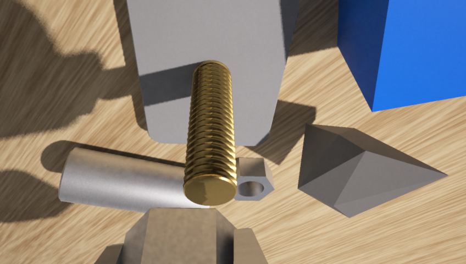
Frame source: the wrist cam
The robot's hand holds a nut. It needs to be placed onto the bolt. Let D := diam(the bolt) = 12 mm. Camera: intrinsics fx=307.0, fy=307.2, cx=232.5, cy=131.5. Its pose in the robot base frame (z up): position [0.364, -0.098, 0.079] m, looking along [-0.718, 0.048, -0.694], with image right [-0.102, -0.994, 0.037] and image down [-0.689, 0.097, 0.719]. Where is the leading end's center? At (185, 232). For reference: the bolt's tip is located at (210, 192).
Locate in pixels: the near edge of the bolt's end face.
(211, 176)
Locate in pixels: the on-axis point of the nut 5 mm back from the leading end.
(183, 258)
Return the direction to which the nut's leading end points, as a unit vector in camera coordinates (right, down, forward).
[-0.03, -0.73, 0.68]
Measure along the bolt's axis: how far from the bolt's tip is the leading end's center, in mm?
9 mm
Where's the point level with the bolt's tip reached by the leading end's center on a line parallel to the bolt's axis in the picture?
(188, 192)
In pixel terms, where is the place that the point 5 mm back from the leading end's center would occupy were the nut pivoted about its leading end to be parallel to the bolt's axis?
(183, 258)
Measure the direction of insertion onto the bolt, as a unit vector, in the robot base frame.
[0.00, 0.00, -1.00]
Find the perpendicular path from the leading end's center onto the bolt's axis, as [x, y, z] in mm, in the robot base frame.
[-0.8, -4.6, 0.0]
